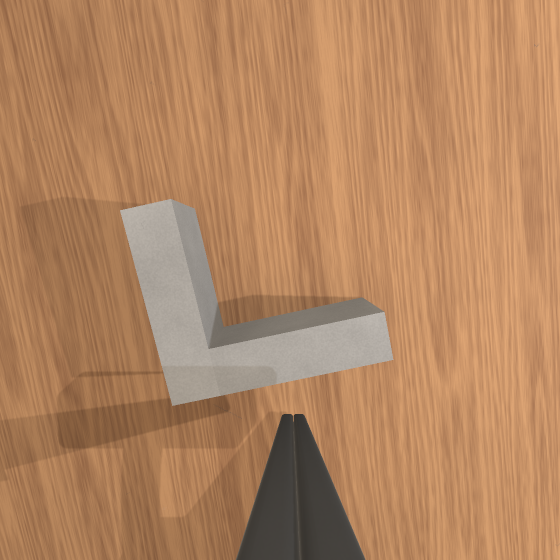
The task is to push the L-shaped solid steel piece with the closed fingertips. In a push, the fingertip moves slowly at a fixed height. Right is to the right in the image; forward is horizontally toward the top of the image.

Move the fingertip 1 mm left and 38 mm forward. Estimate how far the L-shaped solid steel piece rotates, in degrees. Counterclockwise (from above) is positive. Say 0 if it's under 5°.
16
